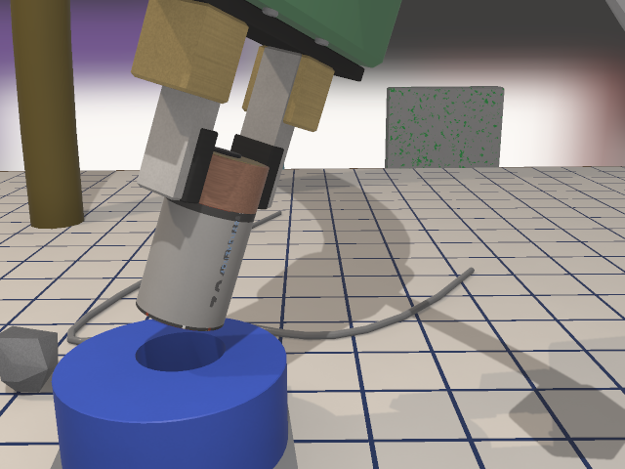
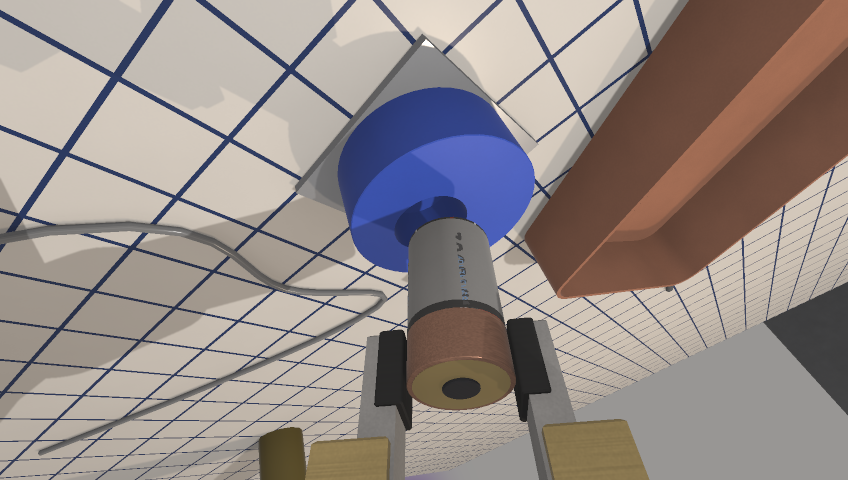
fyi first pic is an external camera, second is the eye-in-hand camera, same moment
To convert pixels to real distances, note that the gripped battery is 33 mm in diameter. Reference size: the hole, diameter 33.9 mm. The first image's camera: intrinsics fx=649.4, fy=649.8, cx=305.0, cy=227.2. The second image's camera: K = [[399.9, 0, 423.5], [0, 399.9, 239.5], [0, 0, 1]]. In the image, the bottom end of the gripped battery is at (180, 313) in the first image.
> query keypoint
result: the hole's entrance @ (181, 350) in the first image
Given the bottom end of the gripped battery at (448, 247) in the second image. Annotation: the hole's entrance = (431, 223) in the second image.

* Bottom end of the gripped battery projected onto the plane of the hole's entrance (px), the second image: (435, 218)
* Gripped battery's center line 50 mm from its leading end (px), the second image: (458, 354)
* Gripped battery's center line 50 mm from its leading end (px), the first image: (216, 183)

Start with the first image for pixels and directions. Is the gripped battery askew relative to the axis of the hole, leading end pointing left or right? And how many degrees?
Left, 18 degrees

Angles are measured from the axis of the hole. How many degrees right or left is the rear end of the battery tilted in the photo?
18° right.
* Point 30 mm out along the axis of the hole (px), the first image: (176, 275)
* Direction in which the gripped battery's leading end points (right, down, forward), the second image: [-0.02, -0.68, 0.74]
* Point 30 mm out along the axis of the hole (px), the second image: (454, 278)
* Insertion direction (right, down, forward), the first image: [0.01, 0.97, 0.26]

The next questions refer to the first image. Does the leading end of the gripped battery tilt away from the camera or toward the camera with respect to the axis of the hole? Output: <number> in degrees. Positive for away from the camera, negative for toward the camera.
-3

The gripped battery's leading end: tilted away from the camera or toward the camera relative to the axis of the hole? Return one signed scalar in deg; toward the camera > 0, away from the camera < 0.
3
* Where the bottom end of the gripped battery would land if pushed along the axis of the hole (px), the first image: (182, 354)

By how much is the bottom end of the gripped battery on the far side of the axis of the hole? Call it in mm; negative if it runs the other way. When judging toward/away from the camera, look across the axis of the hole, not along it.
-3.8
